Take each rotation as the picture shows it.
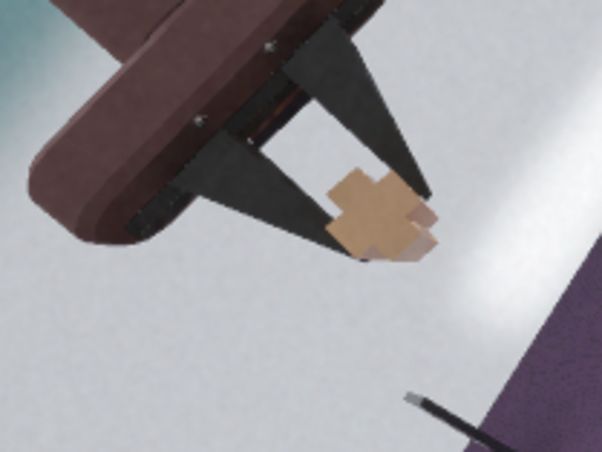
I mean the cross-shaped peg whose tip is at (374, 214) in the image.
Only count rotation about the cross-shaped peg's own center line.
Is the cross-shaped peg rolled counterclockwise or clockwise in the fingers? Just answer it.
Clockwise

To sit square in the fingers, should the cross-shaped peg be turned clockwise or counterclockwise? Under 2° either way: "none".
Counterclockwise
